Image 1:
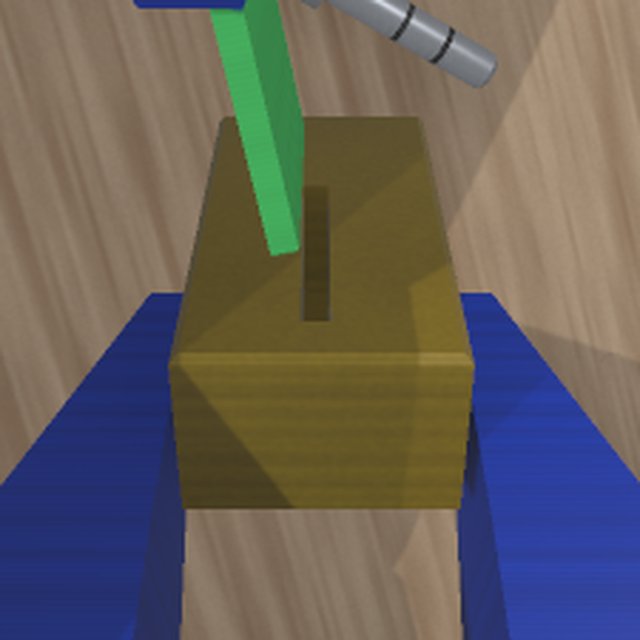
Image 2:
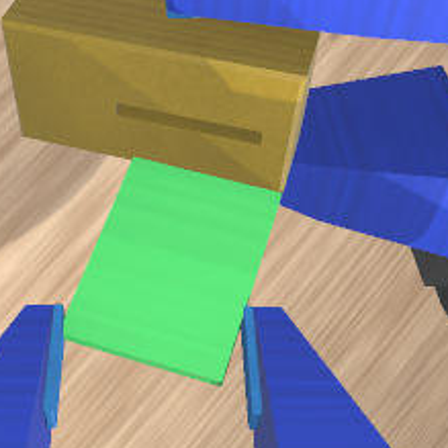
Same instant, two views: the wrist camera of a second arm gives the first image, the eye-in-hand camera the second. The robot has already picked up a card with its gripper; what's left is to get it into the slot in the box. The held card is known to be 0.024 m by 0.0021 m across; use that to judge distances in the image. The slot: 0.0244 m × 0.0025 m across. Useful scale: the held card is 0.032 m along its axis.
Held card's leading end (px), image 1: (290, 185)
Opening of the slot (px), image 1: (315, 246)
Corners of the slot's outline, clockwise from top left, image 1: (304, 186), (328, 186), (330, 321), (299, 321)
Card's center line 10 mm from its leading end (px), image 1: (263, 70)
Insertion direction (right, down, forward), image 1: [0.00, 0.84, 0.53]
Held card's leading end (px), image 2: (206, 177)
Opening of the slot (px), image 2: (187, 123)
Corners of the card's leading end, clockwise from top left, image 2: (133, 155), (282, 192), (280, 199), (134, 163)
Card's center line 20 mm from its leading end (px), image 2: (165, 286)
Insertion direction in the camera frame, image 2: [0.30, -0.77, 0.57]
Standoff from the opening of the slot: 9.0 mm
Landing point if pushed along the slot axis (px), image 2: (220, 140)
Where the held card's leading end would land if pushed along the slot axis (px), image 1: (292, 278)

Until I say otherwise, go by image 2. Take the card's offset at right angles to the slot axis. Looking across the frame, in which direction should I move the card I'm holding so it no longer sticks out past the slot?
To the left.

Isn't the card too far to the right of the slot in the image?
Yes

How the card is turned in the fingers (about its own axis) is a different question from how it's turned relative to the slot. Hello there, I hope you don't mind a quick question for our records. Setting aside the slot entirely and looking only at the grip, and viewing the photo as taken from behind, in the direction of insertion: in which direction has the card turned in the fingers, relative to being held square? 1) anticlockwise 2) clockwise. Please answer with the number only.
1

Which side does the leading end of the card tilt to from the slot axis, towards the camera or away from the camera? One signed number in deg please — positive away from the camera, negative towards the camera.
-11
